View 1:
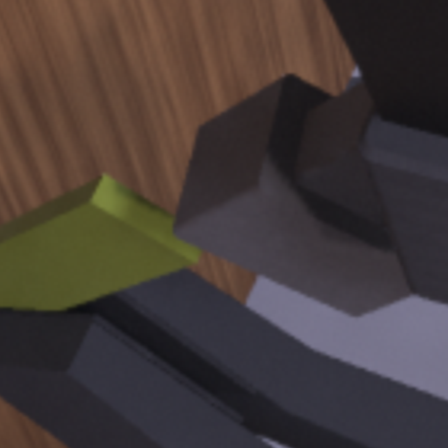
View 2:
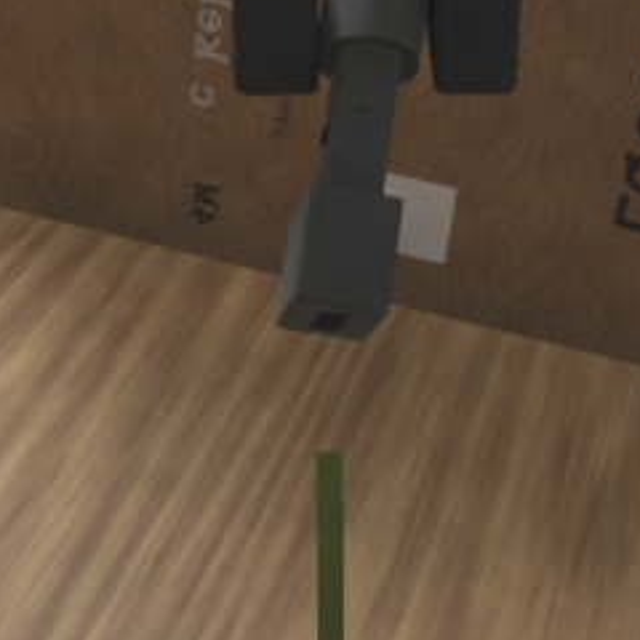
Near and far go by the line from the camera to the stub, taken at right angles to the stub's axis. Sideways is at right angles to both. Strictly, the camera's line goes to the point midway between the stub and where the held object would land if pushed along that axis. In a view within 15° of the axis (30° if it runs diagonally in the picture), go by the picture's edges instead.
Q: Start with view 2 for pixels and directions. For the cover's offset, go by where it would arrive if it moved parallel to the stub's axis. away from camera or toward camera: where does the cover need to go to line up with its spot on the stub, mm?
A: away from camera, 5 mm

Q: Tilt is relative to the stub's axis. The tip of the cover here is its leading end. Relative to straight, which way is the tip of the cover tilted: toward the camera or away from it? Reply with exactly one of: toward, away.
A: away

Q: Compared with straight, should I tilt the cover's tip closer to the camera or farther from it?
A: Closer to the camera.

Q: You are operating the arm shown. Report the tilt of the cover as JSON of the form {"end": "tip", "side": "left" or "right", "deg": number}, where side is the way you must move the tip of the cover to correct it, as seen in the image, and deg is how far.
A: {"end": "tip", "side": "right", "deg": 8}

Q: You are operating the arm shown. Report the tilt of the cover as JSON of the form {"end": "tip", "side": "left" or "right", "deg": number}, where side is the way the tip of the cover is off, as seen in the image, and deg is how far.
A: {"end": "tip", "side": "left", "deg": 8}

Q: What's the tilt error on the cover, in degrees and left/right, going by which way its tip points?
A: 8° left
